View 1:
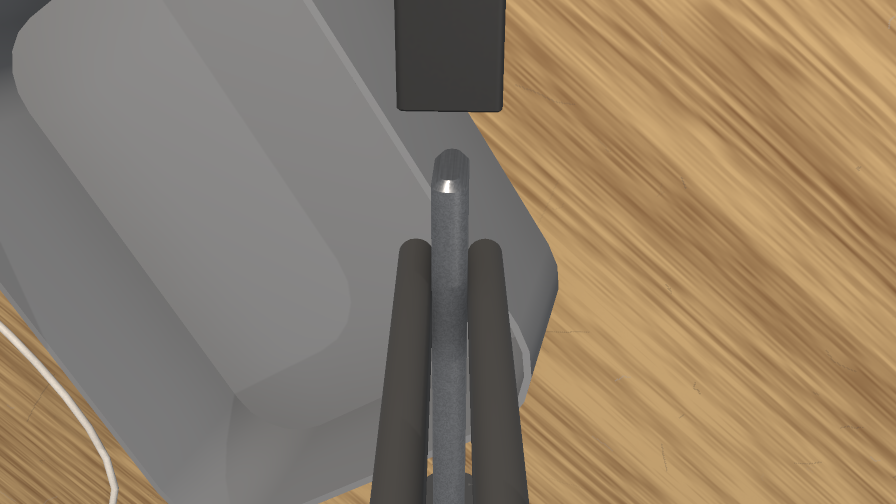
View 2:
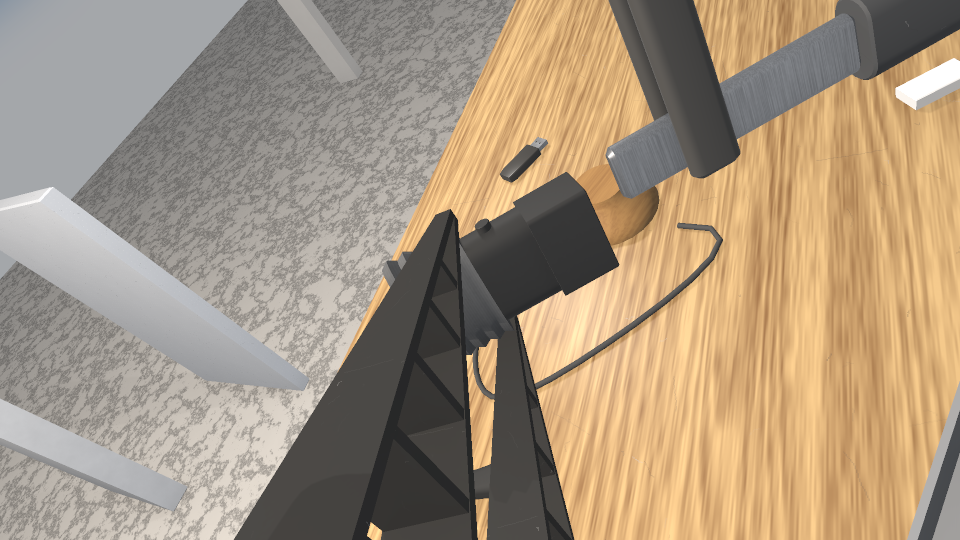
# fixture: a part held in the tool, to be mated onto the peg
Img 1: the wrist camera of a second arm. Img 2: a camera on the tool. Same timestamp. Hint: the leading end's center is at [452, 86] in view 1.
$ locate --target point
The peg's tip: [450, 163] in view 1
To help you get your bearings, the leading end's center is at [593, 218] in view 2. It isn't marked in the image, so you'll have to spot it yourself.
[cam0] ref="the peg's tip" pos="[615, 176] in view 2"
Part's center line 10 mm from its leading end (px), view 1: [452, 17]
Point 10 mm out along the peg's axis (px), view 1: [451, 96]
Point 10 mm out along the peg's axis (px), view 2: [579, 196]
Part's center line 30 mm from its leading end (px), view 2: [489, 277]
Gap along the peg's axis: 9.1 mm
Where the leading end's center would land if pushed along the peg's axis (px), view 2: [625, 200]
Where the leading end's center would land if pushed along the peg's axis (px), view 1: [452, 145]
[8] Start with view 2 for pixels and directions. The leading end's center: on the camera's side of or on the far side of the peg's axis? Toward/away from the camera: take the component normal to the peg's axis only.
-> Far side
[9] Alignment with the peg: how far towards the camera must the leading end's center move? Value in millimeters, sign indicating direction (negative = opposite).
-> +3.6
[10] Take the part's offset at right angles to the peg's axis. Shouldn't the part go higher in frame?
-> Yes
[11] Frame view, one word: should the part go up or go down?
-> up
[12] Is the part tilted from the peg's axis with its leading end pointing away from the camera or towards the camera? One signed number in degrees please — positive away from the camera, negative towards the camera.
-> 0
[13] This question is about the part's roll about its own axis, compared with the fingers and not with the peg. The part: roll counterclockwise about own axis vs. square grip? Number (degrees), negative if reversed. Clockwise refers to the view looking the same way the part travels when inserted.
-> +7
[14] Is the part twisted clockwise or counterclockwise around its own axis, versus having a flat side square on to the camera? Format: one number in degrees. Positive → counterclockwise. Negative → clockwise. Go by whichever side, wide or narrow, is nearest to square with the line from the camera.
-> -31
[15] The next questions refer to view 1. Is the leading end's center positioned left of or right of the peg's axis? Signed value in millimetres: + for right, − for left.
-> +0.2
